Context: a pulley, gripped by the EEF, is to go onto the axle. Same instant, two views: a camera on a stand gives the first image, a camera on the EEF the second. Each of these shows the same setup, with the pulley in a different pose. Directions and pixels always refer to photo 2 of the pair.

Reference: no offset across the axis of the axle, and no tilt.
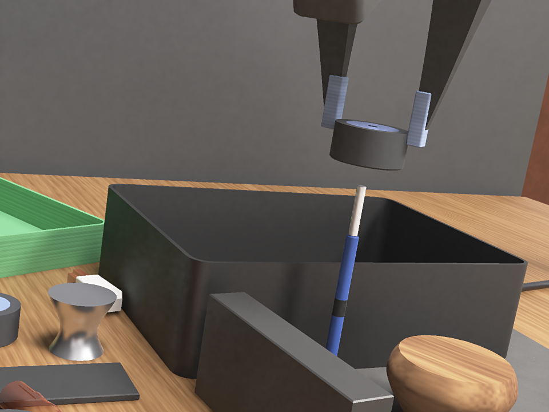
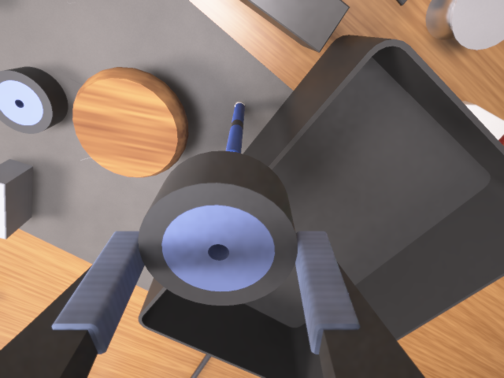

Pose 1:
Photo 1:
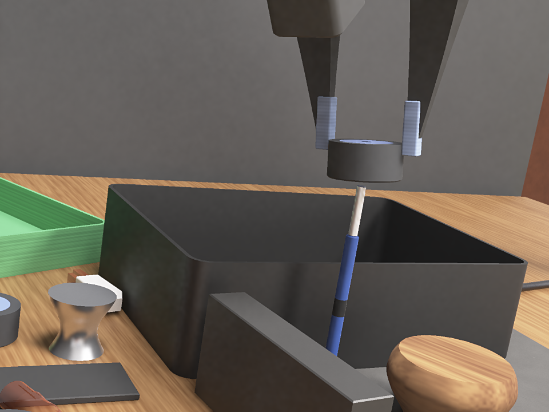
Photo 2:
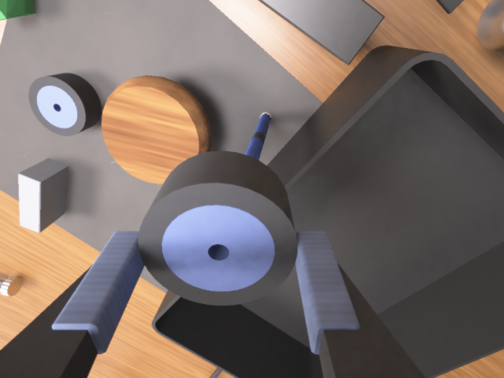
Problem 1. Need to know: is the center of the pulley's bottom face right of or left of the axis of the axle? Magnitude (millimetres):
2.4 mm left
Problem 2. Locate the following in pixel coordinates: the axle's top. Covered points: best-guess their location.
x=233, y=209
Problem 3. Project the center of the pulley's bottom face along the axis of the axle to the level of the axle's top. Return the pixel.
x=228, y=201
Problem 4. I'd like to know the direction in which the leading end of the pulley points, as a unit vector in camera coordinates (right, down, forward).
[0.00, -0.49, 0.87]
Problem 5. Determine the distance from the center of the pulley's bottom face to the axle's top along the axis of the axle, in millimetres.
4.6
